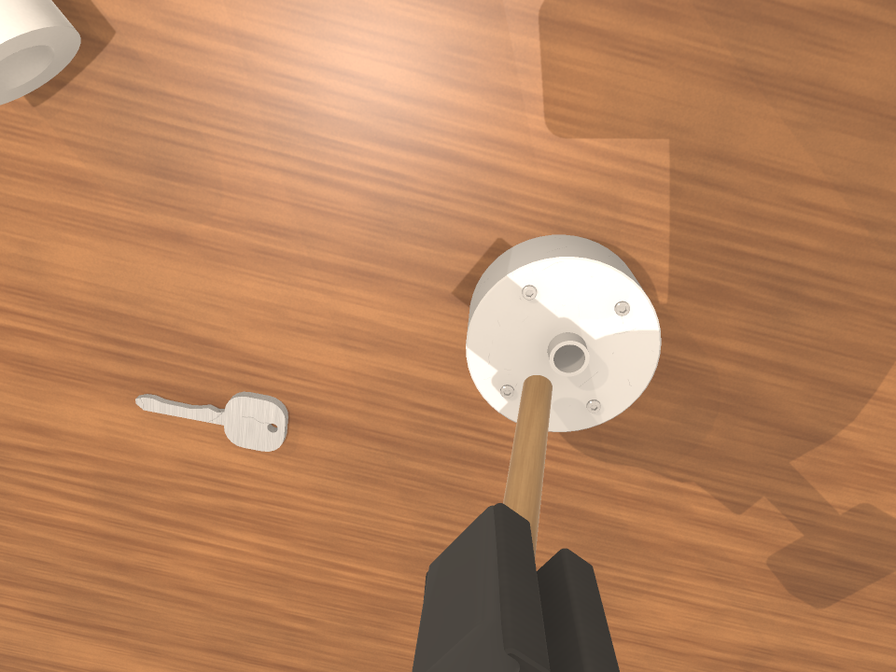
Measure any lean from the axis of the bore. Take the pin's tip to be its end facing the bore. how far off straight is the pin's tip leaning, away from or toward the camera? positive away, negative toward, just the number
-7°
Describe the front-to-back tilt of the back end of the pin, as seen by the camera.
Leaning away from the camera
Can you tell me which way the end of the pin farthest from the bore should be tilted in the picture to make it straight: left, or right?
Right
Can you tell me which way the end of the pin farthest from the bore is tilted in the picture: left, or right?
Left
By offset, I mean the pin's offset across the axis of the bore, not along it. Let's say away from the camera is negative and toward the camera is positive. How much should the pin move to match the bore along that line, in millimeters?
+5.8 mm
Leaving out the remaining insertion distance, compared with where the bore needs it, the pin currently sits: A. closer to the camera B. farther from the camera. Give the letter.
B
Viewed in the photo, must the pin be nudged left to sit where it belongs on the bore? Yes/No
No
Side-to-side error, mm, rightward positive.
-10.6 mm
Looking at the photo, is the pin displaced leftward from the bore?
Yes
